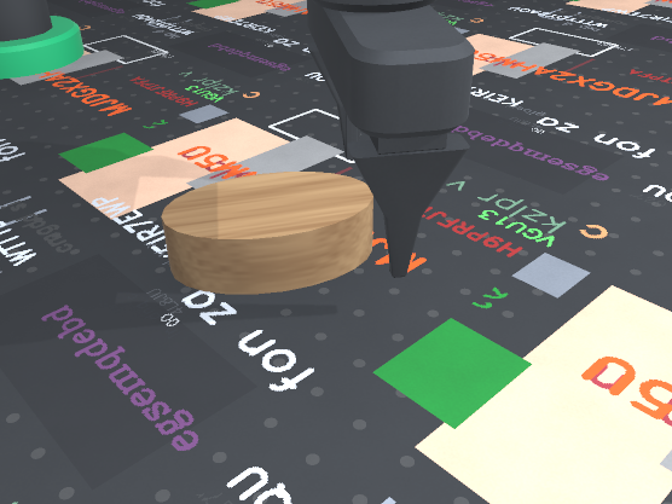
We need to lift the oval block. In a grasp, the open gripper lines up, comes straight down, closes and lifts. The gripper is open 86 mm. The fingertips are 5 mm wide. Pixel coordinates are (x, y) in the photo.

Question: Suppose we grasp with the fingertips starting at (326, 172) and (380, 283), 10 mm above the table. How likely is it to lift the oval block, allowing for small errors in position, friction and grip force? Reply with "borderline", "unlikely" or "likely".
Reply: borderline
